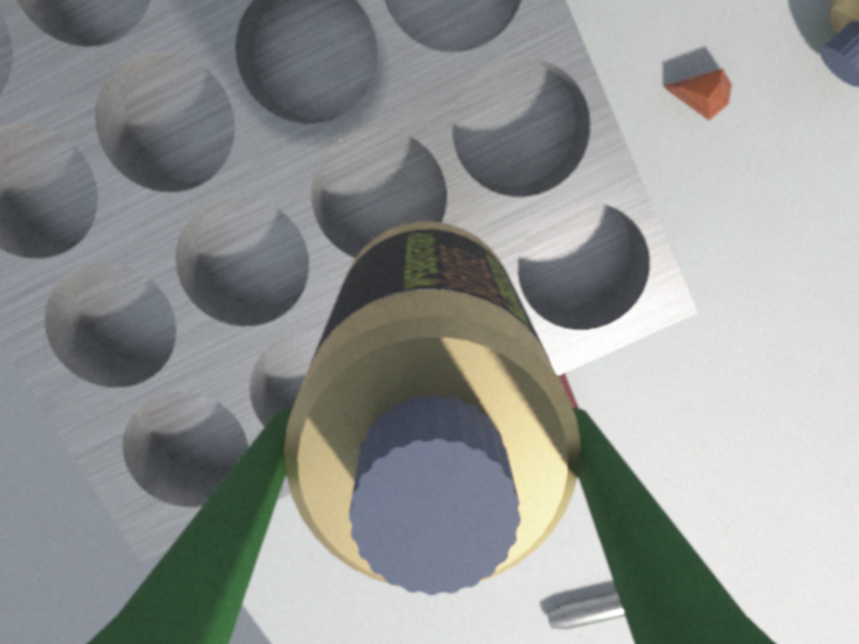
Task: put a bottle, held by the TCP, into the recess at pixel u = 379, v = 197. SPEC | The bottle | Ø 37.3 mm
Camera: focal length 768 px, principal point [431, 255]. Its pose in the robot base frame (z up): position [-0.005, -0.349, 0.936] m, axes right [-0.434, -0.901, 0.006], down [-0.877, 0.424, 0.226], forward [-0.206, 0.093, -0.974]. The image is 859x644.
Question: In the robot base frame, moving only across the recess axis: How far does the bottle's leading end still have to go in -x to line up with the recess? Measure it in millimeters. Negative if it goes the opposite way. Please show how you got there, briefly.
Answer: Move right ≈ -13.6 mm, along [-0.43, -0.90, 0.00]
Move down in the image ≈ -14.8 mm, along [-0.90, 0.43, 0.00]
x: -13.6 × -0.43 + -14.8 × -0.9 = 19.2 mm
Answer: -19.2
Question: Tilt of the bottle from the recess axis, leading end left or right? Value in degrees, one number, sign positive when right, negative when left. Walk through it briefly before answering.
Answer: Leading end at [427, 304]
50 mm back along its center line: [430, 392]
If it were straight, that would be at [427, 398]
The difference has a component of 3.3 px right
At about 6.52 px/mm, that's 3.3 / 6.52 = 0.5 mm
Its back end leans asin(0.5 / 50) = 1° that way, so its leading end points left
Answer: -1
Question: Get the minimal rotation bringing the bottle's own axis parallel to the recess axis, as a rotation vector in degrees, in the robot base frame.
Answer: [-1, -1, 0]
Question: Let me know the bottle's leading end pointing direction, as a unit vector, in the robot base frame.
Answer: [-0.01, 0.02, -1.00]
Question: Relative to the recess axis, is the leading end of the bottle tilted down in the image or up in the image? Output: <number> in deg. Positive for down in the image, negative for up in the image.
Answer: 1
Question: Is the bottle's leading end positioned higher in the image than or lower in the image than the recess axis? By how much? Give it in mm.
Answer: lower, 14.8 mm
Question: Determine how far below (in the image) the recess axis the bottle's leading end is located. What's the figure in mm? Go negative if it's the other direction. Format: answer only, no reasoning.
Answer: 14.8
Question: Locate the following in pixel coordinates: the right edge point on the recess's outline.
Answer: [447, 197]
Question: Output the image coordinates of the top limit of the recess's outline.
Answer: [378, 128]
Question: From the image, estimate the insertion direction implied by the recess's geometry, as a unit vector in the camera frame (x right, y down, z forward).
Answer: [-0.01, -0.23, 0.97]
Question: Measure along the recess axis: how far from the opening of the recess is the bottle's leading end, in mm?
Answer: Unclear from nearly end-on: roughly 45 to 68 mm. A side view would help.
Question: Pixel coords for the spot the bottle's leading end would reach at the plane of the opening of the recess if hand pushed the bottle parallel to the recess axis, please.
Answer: [427, 247]
